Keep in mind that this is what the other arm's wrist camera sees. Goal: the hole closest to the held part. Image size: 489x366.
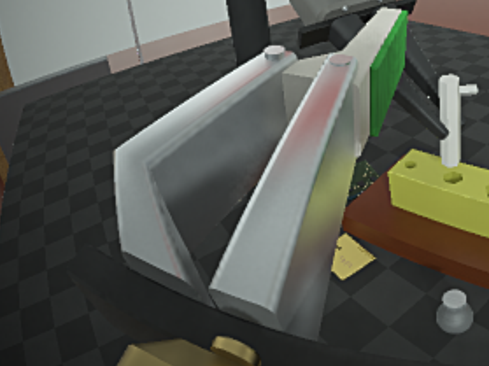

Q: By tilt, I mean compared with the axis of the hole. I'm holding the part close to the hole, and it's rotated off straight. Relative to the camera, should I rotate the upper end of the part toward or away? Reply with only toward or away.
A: away
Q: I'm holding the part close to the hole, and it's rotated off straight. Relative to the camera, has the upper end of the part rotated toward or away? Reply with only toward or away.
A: toward
